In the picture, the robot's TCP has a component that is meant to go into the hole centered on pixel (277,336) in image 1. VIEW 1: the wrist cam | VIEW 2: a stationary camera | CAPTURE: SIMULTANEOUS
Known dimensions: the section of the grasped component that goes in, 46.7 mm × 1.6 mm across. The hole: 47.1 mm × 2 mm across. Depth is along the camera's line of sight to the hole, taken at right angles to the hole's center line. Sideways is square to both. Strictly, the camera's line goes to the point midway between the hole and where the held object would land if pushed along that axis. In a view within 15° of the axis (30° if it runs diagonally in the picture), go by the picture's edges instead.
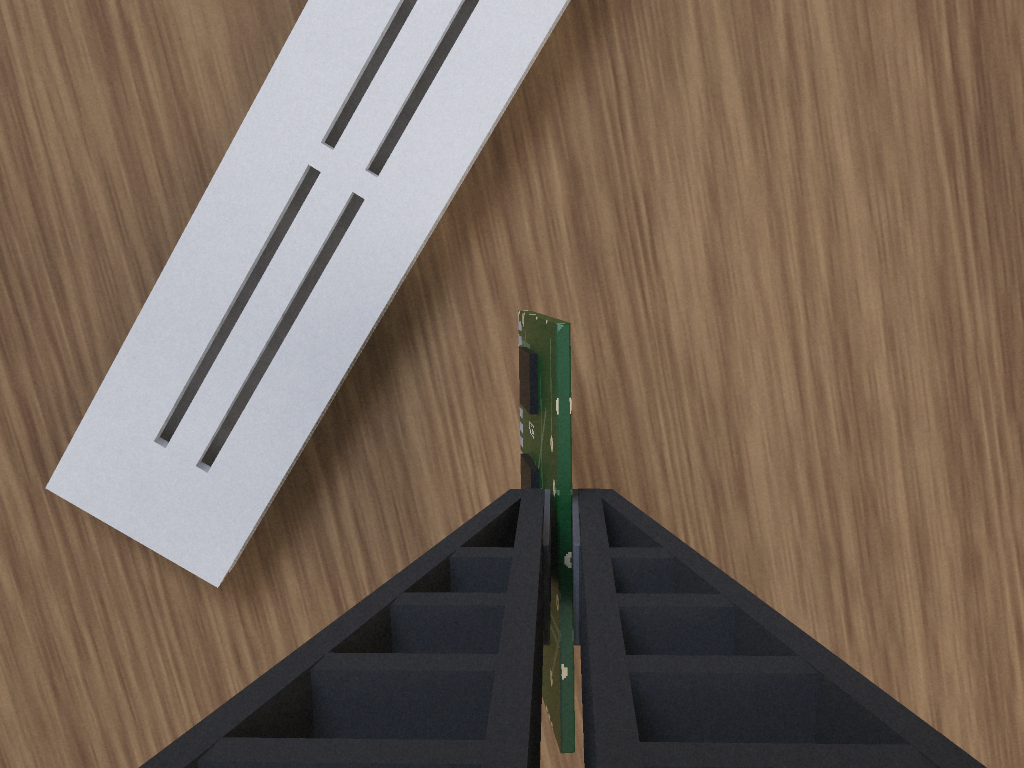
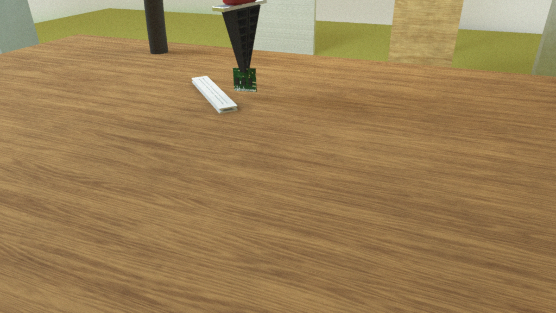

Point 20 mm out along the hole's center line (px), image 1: (237, 365)
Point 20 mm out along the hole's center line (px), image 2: (222, 87)

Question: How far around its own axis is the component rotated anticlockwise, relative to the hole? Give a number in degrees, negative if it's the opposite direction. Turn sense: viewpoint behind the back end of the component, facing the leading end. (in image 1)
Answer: 32

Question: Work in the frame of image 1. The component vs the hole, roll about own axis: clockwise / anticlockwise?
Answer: Anticlockwise
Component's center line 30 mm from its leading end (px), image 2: (244, 73)
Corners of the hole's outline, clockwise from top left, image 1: (352, 191), (364, 199), (207, 472), (195, 465)
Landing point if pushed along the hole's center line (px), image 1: (527, 464)
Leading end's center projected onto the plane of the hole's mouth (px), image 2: (245, 94)

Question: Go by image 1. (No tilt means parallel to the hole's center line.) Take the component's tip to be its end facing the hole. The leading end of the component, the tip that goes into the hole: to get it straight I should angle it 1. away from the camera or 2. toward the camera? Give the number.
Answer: 2
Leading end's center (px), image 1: (526, 476)

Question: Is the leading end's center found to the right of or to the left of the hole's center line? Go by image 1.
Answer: Right

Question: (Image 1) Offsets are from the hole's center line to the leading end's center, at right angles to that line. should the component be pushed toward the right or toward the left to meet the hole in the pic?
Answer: toward the left
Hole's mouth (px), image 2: (223, 98)
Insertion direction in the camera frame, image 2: [0.01, 0.88, 0.47]
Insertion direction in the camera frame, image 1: [0.04, -0.22, 0.97]
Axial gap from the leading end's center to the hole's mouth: 6.0 mm
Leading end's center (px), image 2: (245, 91)
